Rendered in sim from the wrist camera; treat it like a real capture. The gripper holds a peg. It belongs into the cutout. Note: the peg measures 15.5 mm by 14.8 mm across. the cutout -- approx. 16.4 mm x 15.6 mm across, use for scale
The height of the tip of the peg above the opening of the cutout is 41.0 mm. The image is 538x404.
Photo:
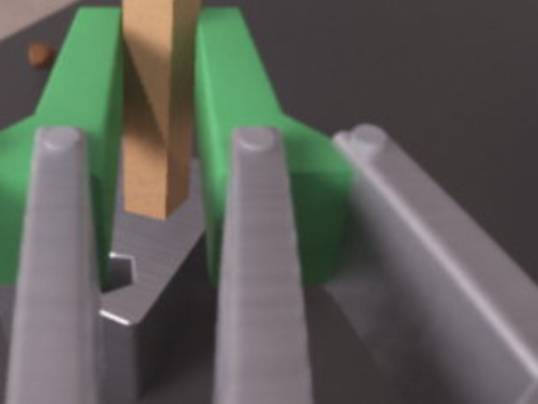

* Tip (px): [153, 199]
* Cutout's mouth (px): [110, 271]
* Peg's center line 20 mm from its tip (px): [155, 129]
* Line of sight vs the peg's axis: 49.0°
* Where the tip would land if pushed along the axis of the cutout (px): [154, 310]
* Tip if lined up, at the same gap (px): [102, 161]
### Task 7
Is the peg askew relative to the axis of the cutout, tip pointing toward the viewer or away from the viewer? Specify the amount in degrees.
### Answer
0.8° away
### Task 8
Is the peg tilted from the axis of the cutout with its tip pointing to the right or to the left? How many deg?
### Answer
1.2° left
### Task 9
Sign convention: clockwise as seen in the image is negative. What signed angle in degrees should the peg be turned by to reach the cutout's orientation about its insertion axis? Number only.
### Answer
-27.5
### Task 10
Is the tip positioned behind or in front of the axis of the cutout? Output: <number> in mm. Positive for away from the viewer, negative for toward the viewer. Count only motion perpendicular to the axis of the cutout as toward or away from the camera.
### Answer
-15.9
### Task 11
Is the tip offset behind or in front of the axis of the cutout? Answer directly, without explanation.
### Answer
In front
